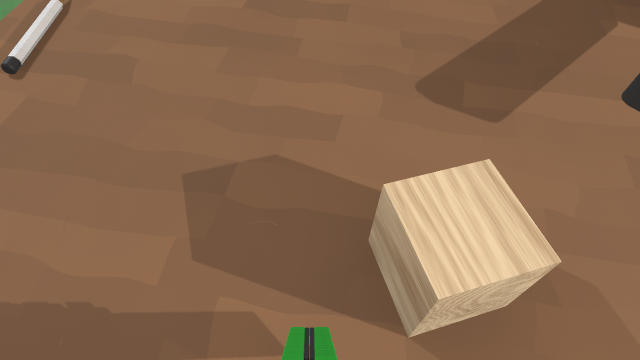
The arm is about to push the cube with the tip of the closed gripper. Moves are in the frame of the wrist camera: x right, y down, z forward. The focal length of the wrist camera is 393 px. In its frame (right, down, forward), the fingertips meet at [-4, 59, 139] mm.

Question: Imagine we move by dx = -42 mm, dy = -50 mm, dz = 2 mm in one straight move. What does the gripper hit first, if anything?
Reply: Nothing
